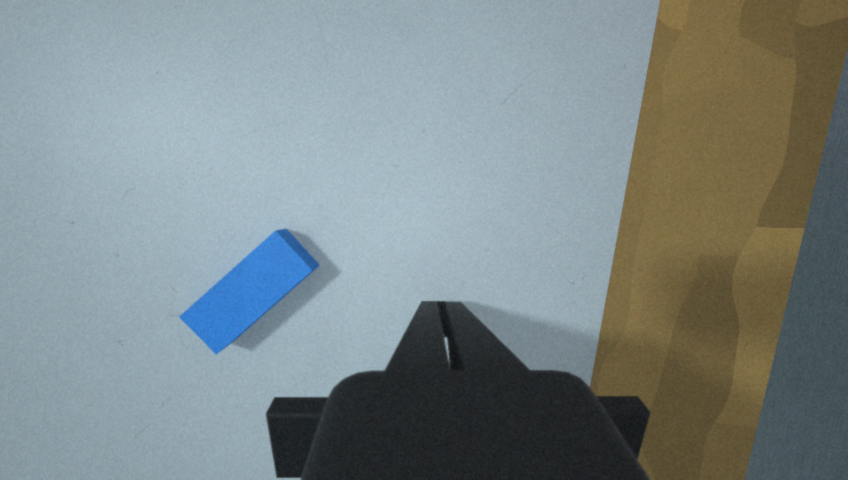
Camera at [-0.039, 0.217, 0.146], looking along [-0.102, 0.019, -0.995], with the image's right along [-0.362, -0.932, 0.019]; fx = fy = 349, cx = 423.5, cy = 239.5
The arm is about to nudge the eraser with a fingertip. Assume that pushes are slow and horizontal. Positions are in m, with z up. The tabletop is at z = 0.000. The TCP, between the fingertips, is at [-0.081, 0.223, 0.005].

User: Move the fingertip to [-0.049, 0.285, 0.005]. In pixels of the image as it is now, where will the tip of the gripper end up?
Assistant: [272, 289]

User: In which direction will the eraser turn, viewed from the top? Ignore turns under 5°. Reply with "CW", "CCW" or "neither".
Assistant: CCW
